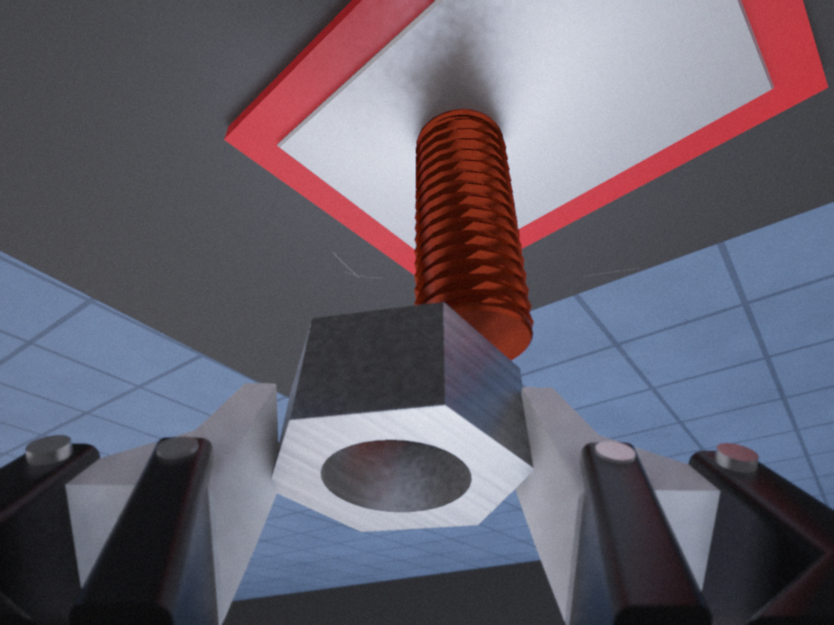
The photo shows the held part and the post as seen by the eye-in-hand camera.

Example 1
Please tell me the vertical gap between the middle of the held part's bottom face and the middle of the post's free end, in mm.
8 mm
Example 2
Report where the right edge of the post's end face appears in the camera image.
(529, 341)
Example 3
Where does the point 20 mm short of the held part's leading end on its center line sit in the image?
(396, 477)
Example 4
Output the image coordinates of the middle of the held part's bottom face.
(401, 379)
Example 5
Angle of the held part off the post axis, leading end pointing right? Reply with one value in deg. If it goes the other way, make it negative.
0.9
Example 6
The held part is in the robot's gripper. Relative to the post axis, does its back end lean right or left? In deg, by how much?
left, 0.9°
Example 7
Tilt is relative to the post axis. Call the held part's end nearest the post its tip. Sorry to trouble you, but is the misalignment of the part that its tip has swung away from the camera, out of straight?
Yes
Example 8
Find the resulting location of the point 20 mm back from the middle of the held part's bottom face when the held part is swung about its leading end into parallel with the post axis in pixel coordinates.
(399, 485)
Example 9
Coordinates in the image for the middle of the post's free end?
(474, 342)
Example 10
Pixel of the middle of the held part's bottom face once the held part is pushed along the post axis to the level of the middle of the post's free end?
(402, 343)
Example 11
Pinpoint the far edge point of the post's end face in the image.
(472, 369)
